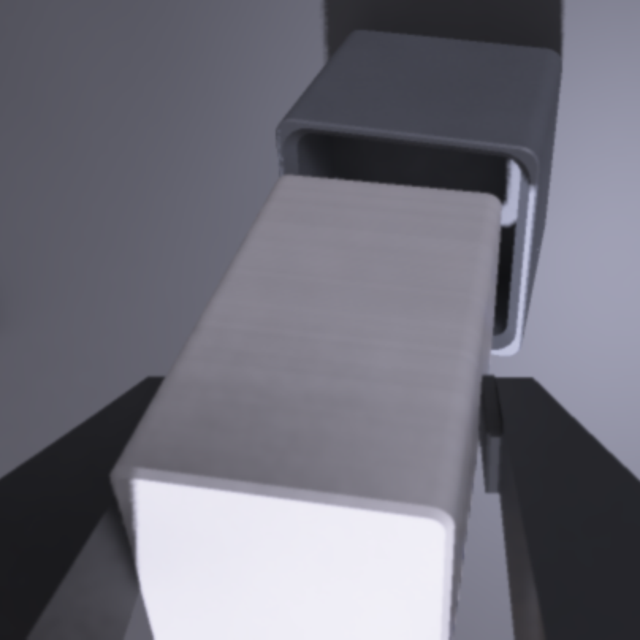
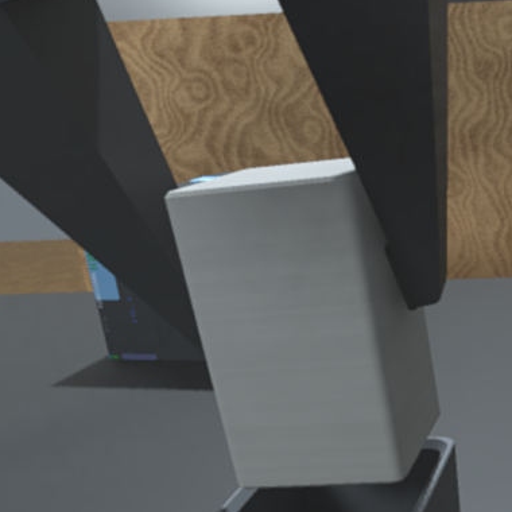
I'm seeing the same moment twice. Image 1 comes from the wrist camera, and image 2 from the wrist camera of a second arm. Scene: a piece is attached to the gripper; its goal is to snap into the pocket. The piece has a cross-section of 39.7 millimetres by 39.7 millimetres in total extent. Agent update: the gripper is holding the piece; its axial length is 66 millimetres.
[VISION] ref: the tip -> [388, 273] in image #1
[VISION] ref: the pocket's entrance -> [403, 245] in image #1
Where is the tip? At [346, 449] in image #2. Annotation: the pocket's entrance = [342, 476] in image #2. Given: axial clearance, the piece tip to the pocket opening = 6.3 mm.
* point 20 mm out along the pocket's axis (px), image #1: [375, 312]
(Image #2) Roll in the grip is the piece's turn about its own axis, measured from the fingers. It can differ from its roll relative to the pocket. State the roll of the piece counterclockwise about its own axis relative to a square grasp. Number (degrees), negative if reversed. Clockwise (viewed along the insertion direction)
-0.5
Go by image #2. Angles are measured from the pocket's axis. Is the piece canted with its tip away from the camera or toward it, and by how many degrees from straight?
Tip toward the camera, 1.6°
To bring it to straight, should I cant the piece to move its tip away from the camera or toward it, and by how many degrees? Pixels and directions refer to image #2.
Tip away from the camera, 1.6°
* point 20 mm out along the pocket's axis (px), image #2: [331, 400]
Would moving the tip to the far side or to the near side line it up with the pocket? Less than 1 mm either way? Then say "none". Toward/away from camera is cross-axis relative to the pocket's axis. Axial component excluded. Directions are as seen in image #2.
near side
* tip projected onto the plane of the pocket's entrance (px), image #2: [349, 472]
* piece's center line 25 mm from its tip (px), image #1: [359, 367]
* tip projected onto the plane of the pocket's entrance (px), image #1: [397, 253]
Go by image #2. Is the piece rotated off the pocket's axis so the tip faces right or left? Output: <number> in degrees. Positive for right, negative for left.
3.5
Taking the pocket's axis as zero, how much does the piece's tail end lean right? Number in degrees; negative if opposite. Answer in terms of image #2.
-3.5
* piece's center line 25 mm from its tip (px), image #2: [327, 352]
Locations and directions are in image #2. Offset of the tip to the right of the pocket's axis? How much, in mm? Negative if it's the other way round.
2.0
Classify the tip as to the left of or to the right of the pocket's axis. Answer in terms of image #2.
right
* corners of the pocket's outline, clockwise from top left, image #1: [292, 136], [520, 164], [504, 345], [305, 313]
